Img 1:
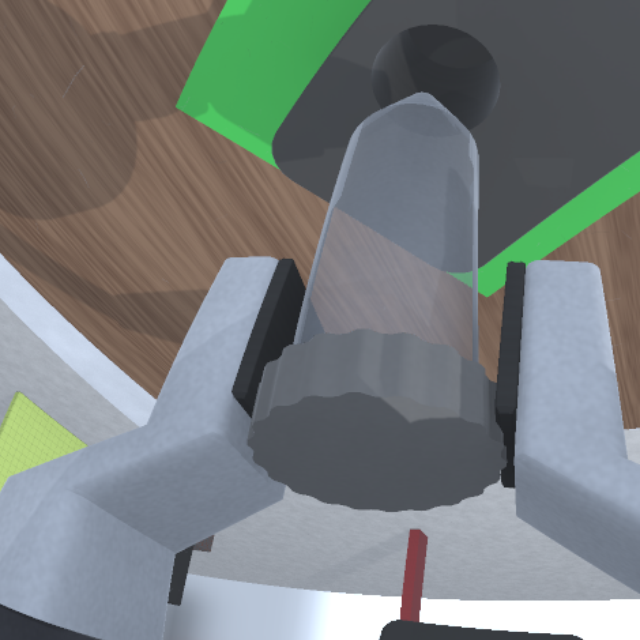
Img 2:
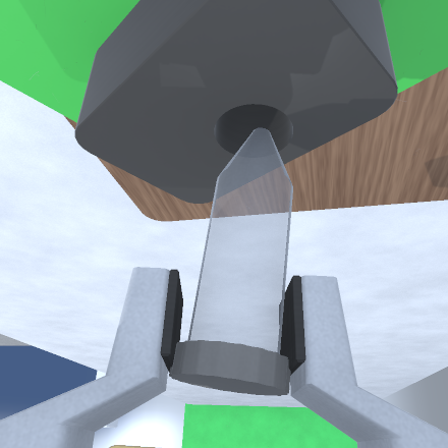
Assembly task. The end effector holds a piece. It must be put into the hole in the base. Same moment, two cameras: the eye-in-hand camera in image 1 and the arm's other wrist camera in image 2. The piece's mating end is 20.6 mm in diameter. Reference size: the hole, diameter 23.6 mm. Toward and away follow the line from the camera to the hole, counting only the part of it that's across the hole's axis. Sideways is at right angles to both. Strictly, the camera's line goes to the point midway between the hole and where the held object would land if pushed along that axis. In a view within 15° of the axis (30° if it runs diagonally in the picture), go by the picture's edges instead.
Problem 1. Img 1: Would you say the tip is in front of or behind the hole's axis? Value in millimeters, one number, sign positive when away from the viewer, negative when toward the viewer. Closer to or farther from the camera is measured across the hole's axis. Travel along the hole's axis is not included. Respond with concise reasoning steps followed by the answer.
Img 1: tip at (422, 104), hole at (434, 83)
Img 2: tip at (261, 133), hole at (253, 133)
Let g be the gap along the axis, d the offset away from img 1's camera, and s the offset to the right in img 1
s ≈ -0.7 mm
In img 1 it looks 4.4 mm out along the axis: 0.49 g + 0.87 d + 0.01 s = 4.4
In img 2 it looks 0.2 mm out along the axis: 0.76 g - 0.58 d - 0.31 s = 0.2
Solving: g = 2.7 mm, d = 3.6 mm
=> 3.6
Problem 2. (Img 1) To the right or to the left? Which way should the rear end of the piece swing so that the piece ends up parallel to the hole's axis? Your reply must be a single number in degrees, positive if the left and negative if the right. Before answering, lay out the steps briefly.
Tip at (422, 104)
50 mm back along its center line: (390, 314)
If it were straight, that would be at (350, 318)
The difference has a component of 37.1 px to the right
At about 8.36 px/mm, that's 37.1 / 8.36 = 4.4 mm
Its rear end leans asin(4.4 / 50) = 5° that way, so its tip points to the left
=> 5
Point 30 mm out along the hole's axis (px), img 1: (399, 181)
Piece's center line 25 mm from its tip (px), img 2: (251, 208)
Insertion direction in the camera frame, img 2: [0.03, -0.89, 0.45]
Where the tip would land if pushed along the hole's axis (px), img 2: (261, 126)
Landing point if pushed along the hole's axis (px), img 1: (425, 97)
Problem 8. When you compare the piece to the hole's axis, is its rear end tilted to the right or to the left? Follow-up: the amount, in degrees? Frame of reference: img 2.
Left, 6°
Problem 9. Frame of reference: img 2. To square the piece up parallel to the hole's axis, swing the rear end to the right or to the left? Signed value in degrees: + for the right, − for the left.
6
